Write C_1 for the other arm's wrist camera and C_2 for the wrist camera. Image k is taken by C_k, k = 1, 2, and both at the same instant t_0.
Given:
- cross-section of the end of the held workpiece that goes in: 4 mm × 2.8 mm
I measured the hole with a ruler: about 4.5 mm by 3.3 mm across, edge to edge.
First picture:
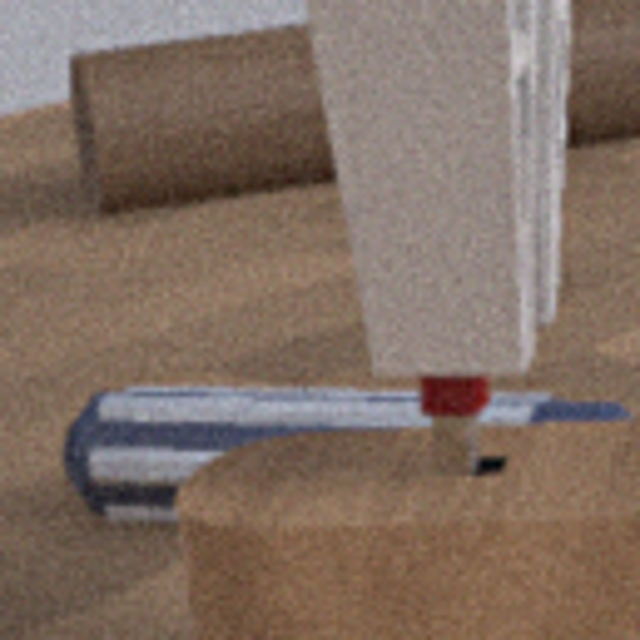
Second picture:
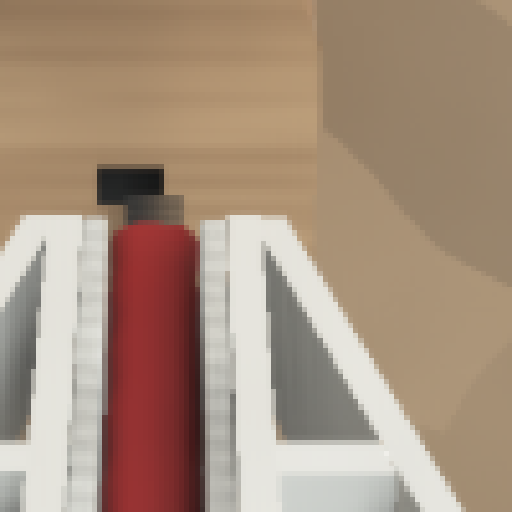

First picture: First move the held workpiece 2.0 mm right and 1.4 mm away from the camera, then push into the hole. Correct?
No. Swing the held workpiece's tail end 2° left, pivoting on its tip. Then make that move, and slide it straight in.
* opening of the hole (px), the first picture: (484, 465)
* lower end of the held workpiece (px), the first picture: (457, 468)
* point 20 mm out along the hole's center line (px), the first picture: (461, 207)
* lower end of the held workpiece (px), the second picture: (154, 210)
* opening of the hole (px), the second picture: (130, 185)
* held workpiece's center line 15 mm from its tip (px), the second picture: (153, 356)
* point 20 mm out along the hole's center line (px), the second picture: (124, 394)
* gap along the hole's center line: 0.4 mm
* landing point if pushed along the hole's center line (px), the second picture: (154, 206)
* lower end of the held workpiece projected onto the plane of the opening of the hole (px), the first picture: (458, 473)
